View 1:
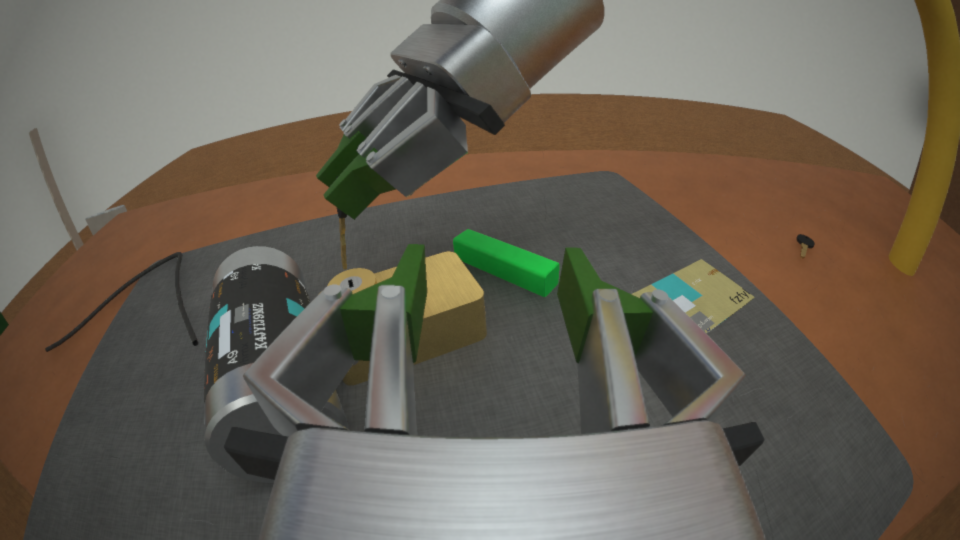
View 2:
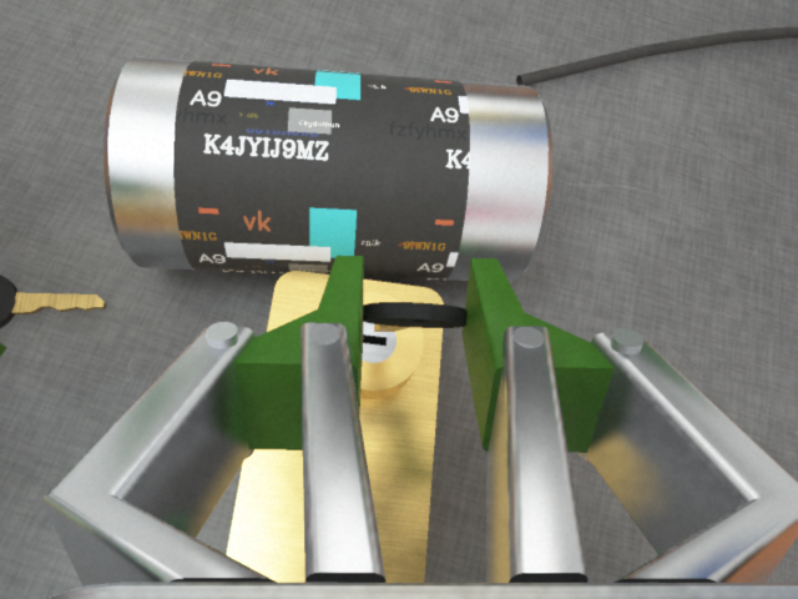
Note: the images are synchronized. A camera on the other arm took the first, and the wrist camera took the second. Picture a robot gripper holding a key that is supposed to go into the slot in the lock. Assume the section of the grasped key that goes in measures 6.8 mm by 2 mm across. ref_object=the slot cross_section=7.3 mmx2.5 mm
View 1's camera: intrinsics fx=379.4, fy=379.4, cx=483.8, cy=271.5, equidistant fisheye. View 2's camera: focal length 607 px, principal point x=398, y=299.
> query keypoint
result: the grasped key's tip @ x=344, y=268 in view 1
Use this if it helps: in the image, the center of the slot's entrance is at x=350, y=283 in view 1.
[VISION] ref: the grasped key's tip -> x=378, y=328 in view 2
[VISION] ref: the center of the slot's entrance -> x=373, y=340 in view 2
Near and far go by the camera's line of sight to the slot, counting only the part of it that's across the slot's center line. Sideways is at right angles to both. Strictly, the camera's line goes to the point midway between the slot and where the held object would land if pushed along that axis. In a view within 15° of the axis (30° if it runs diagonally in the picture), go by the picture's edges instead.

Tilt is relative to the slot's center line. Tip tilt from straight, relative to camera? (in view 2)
12° away from the camera.

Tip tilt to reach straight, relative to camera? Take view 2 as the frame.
12° toward the camera.

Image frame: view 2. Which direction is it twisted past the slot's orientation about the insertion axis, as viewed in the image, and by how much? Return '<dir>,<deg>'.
counterclockwise,5

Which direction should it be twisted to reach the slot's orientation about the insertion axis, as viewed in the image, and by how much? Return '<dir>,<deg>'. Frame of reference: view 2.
clockwise,5

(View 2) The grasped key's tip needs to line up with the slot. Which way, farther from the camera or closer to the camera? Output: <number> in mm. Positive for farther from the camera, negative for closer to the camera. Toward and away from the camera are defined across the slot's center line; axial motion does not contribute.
-1

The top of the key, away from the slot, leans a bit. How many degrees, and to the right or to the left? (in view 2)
10° to the right

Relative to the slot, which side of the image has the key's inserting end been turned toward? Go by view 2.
Left
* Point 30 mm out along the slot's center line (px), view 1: x=335, y=235
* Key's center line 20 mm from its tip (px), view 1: x=342, y=232
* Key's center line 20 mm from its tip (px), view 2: x=394, y=322
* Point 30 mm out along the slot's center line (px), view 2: x=383, y=303
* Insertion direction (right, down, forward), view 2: [-0.11, 0.34, 0.93]
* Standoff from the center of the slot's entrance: 10 mm
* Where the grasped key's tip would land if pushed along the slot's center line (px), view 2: x=375, y=338
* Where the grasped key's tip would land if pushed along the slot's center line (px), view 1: x=349, y=283
